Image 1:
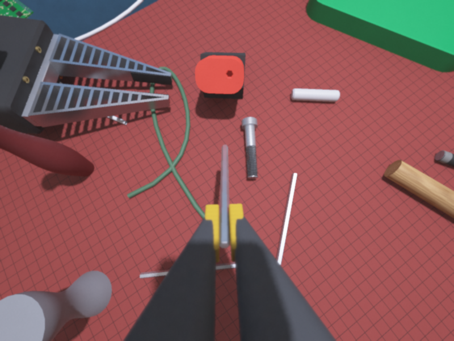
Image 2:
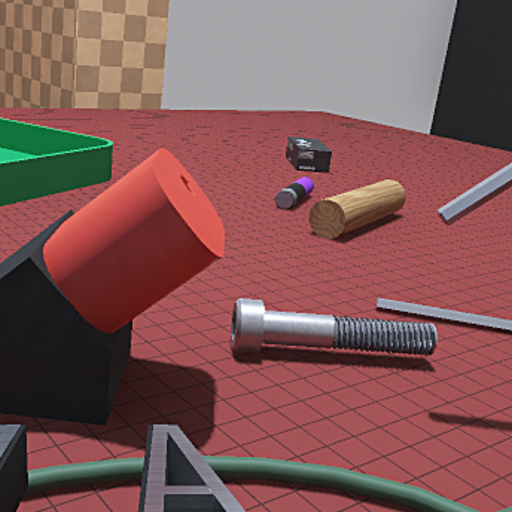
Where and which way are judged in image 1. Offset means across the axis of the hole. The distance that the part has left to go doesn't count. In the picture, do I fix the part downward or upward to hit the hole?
Fix it upward in the picture.
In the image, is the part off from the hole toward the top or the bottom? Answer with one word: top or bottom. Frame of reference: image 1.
bottom
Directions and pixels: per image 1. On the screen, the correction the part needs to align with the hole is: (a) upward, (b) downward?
(a) upward
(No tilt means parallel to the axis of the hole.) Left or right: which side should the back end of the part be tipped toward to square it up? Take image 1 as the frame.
Left
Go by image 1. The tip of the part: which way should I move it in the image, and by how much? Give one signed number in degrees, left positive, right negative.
-4°
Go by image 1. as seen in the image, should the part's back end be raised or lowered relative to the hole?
it should be raised.
